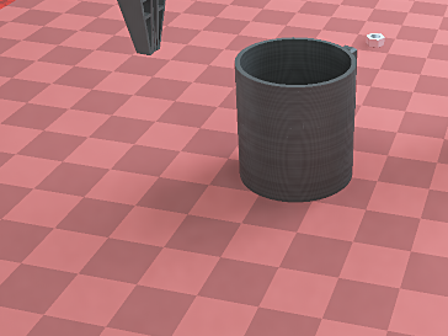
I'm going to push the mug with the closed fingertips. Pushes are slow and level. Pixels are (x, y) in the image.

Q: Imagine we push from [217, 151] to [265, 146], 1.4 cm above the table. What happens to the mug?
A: It slides, and turns clockwise by about 15° (seen from above).
